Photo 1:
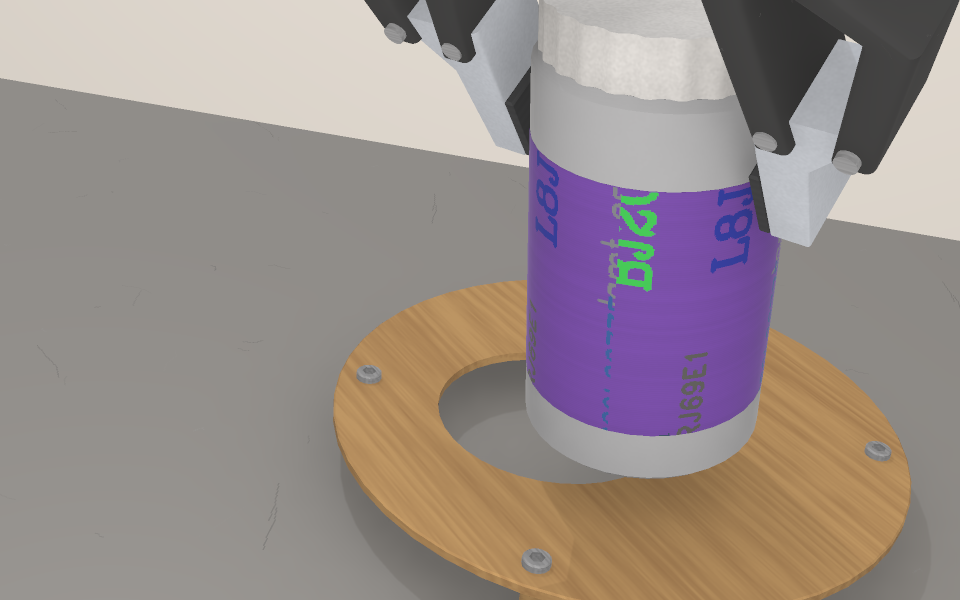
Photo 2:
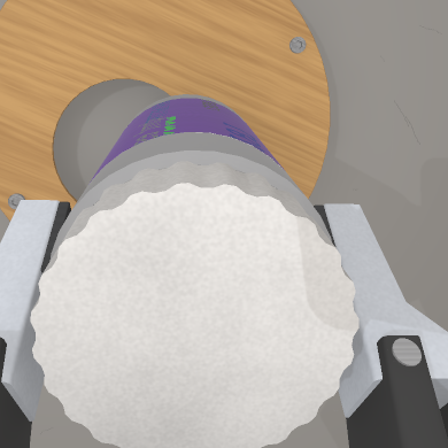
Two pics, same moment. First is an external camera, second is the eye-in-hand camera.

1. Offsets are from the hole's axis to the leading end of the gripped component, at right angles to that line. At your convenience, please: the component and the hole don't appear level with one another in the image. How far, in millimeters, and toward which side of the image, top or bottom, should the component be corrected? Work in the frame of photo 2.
Toward the top, 4 mm

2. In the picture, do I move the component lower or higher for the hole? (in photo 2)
Move it higher in the picture.

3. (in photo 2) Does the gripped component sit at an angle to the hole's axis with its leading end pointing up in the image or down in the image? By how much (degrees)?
Up, 7°

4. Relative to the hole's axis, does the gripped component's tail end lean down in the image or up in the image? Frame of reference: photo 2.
Down
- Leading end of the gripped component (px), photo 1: (639, 409)
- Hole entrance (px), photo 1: (553, 413)
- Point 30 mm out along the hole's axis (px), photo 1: (569, 310)
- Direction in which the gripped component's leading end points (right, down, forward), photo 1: [0.01, 0.84, 0.54]
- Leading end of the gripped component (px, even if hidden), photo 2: (187, 165)
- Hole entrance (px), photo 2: (125, 151)
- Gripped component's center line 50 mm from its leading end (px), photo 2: (190, 213)
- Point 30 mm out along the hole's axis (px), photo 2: (119, 161)
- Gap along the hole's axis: 15 mm
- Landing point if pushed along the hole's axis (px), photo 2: (185, 160)
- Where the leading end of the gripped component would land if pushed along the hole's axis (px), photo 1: (630, 459)

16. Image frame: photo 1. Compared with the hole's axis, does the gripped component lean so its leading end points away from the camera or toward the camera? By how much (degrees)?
Away, 5°

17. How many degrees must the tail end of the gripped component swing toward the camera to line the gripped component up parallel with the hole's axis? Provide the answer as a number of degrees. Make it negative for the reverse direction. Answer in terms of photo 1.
-5
